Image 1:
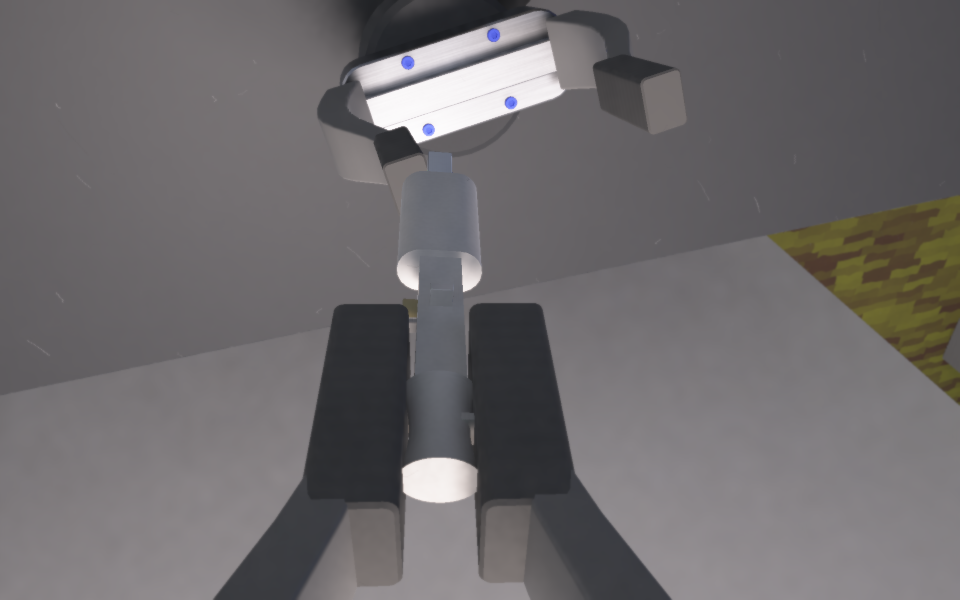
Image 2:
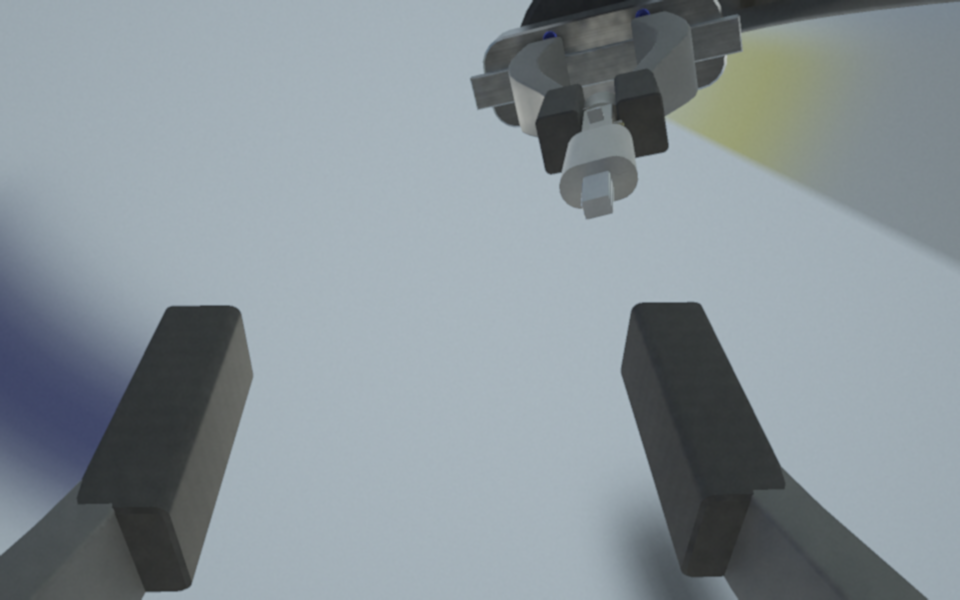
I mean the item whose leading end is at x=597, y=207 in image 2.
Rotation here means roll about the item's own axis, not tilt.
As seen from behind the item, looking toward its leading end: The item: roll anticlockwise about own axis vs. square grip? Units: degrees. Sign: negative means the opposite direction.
-4.1
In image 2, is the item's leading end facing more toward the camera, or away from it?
toward
